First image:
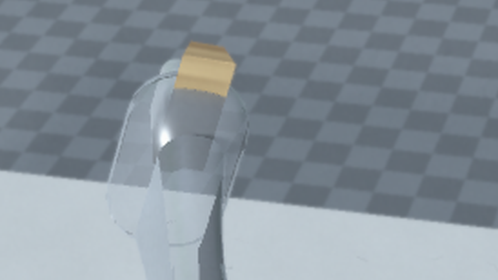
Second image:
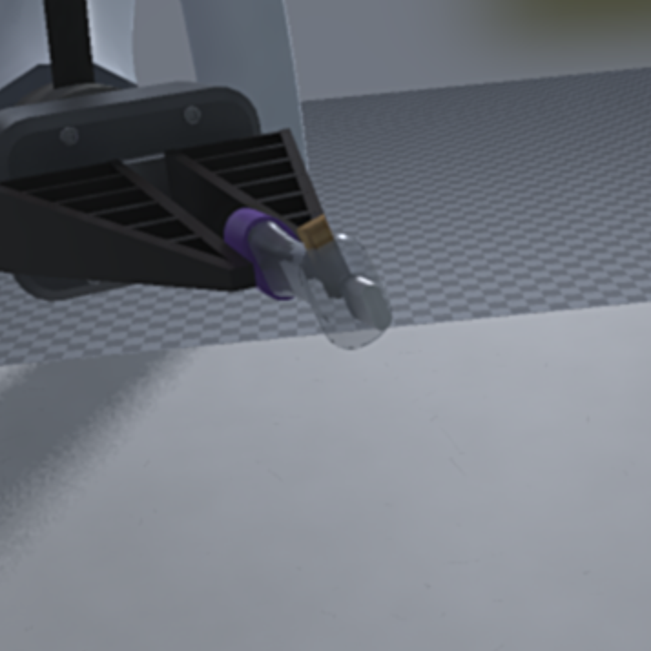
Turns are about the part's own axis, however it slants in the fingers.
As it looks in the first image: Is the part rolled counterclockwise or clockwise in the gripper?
clockwise

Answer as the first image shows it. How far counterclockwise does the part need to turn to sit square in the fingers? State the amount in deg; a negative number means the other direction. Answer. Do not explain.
+17

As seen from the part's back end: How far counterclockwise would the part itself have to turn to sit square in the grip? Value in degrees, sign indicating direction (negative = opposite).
+17
